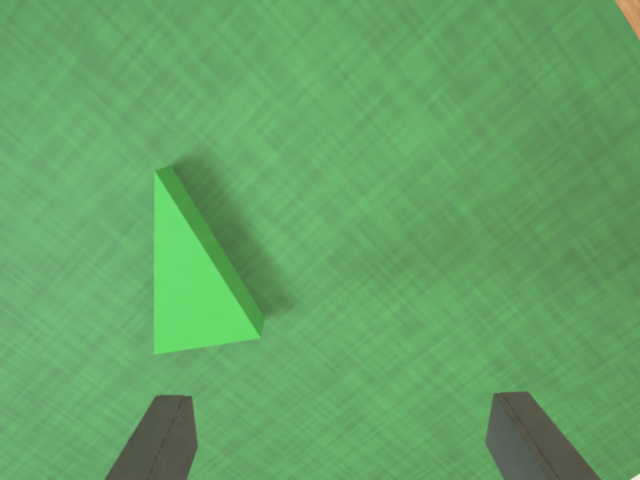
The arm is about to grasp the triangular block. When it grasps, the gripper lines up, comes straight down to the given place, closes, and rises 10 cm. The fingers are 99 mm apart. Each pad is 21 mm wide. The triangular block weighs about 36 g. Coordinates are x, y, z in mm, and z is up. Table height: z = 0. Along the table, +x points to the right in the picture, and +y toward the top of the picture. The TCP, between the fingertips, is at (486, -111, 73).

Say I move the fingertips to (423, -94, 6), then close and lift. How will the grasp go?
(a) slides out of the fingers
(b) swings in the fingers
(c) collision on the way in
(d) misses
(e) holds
e
